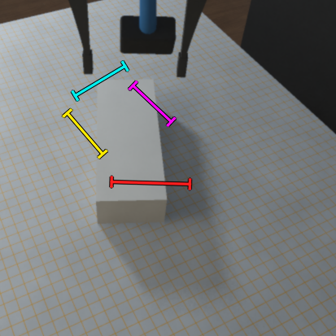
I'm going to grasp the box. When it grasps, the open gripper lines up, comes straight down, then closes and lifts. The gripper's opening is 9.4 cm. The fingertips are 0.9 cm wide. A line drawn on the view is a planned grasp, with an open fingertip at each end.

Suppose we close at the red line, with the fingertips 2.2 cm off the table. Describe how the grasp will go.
A finger hits the box on the way in.
